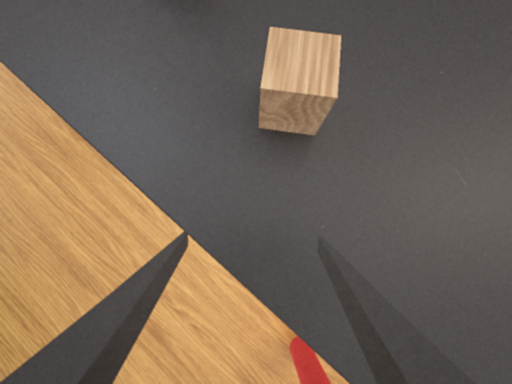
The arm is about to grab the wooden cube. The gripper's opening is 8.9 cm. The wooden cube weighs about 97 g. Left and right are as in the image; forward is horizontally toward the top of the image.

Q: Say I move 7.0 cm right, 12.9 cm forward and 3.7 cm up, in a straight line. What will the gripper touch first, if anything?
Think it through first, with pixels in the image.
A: Path of the gripper's tip: (253, 240) to (361, 37)
Height above the table: 3.5 cm to 7.3 cm
Nothing is in the way.
Answer: Nothing

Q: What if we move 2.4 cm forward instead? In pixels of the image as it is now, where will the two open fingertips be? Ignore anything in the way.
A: (190, 203) and (315, 208)

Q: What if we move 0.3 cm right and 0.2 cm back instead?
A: (192, 240) and (322, 245)

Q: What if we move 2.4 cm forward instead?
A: (190, 203) and (315, 208)

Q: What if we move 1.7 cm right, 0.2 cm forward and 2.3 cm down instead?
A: (219, 235) and (330, 240)

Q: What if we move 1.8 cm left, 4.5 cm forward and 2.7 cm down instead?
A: (181, 184) and (284, 188)

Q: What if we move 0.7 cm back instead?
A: (187, 249) and (318, 254)
